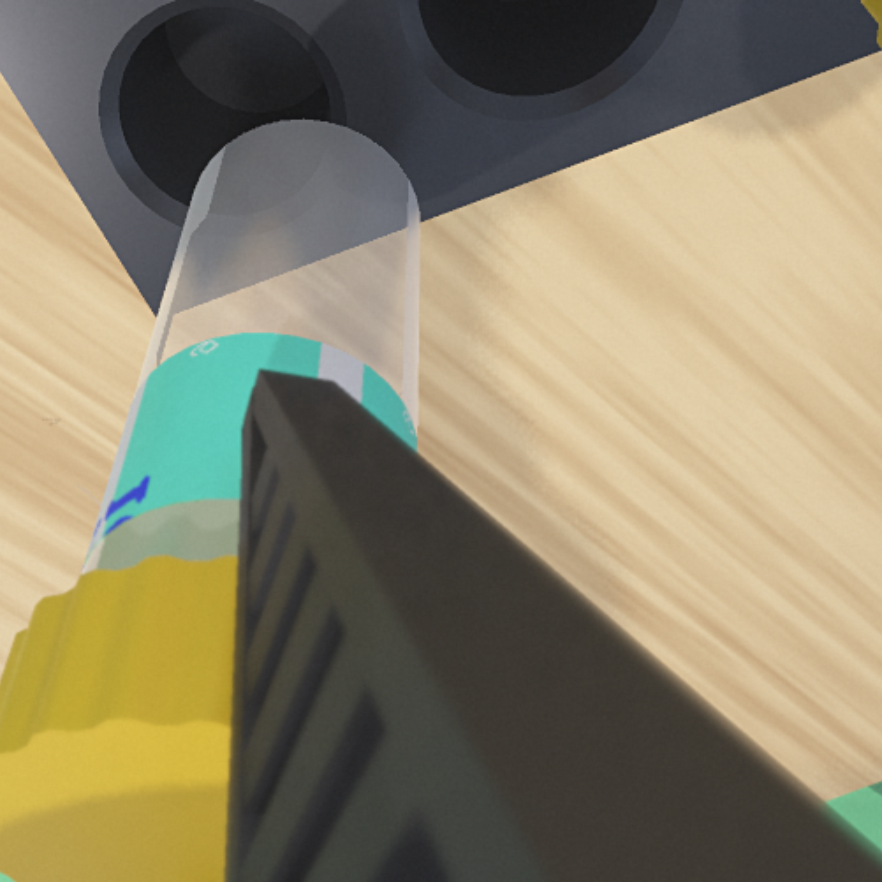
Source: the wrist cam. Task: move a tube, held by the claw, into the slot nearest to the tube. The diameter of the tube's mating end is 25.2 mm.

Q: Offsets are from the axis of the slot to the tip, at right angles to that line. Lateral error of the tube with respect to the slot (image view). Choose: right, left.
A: Right

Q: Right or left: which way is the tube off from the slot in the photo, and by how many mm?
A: Right, 12 mm

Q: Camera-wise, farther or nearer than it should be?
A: Farther

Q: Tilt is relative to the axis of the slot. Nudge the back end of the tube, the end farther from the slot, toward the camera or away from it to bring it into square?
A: Toward the camera

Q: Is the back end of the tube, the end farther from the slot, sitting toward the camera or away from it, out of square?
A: Away from it
